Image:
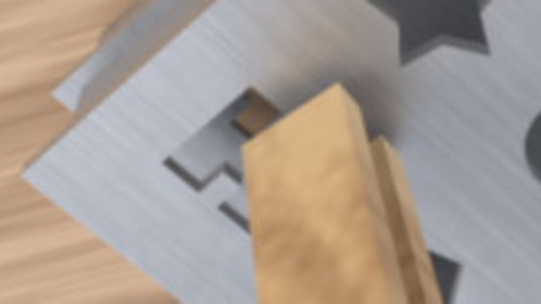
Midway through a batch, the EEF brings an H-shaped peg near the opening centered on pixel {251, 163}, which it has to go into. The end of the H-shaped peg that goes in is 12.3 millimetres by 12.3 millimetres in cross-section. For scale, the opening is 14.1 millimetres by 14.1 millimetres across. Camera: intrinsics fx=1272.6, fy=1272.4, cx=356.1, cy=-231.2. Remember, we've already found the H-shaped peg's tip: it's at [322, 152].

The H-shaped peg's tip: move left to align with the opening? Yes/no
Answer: Yes
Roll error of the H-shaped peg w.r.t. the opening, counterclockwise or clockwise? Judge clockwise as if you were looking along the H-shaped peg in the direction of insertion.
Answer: Clockwise
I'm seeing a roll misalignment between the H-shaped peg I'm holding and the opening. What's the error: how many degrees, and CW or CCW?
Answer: 11° CW
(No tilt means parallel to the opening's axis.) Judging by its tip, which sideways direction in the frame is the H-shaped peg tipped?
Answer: Left
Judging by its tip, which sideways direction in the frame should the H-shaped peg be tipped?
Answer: Right
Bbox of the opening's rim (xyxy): [164, 93, 339, 230]
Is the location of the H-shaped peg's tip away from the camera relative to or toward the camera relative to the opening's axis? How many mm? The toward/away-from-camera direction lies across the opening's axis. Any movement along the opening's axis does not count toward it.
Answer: 4 mm toward
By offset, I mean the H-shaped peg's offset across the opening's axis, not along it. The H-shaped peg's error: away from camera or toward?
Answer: Toward the camera.
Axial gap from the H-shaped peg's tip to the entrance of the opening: 3 mm
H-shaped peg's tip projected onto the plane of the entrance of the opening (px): [322, 137]
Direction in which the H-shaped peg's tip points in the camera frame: [-0.14, -0.34, 0.93]
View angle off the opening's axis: 37°
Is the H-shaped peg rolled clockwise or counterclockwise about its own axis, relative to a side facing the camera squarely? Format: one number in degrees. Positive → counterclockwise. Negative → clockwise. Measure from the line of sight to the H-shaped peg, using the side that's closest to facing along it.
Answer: +25
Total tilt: 8°
